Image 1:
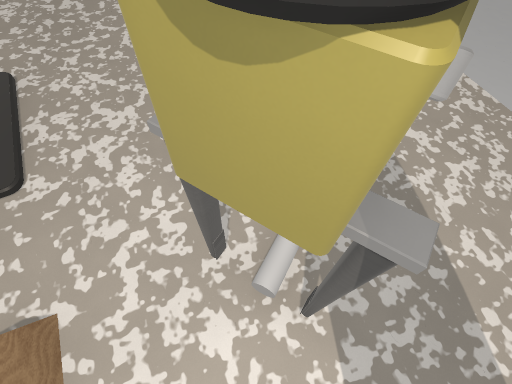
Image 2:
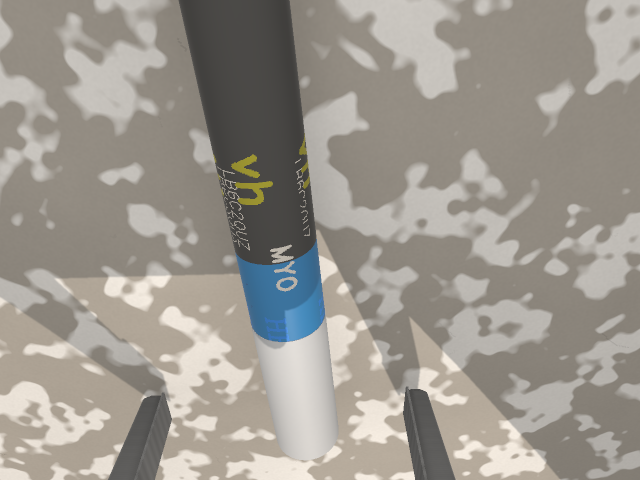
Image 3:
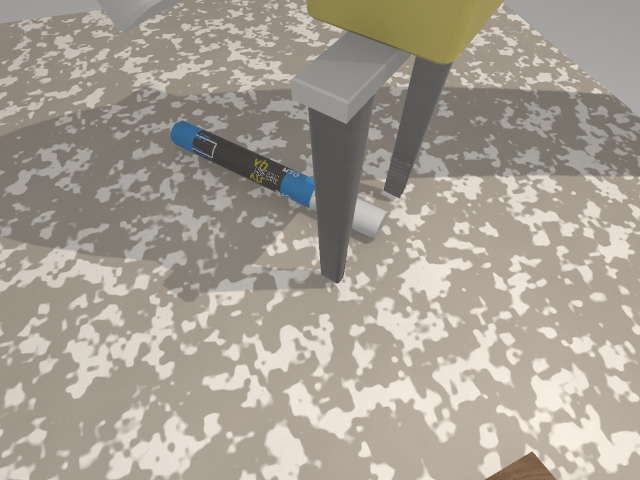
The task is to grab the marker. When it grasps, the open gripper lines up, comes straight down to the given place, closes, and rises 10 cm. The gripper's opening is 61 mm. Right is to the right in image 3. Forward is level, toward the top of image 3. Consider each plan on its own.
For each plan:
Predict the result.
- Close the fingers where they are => It's held firmly, and lifts cleanly.
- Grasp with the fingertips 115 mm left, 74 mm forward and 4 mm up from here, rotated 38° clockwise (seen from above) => A finger catches its edge, and pushes it aside.
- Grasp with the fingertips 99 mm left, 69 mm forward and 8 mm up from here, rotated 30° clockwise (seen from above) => It slips out of the fingers as they lift.
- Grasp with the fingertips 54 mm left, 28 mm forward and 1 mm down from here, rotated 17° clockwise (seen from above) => It's held firmly, and lifts cleanly.
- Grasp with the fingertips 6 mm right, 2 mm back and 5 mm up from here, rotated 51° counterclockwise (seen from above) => It slips out as the fingers close.
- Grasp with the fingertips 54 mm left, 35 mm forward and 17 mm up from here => The fingers miss it, and close on air.
